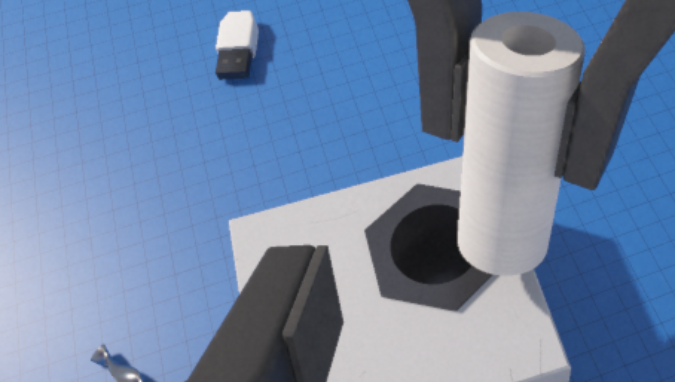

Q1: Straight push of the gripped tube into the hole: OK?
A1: Not yet. Swing the gripped tube's top 8° to the left and 13° nearer to the camera, pivoting on its tip. Shift the gripped tube 18.8 mm to the left and 8.1 mm further from the camera. Then slide it straight in.
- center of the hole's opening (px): (435, 243)
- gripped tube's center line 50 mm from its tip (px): (522, 91)
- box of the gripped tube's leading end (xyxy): [458, 208, 547, 275]
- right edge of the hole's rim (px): (480, 236)
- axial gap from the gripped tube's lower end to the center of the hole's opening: 10.9 mm
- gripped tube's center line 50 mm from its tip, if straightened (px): (497, 131)
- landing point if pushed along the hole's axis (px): (504, 258)
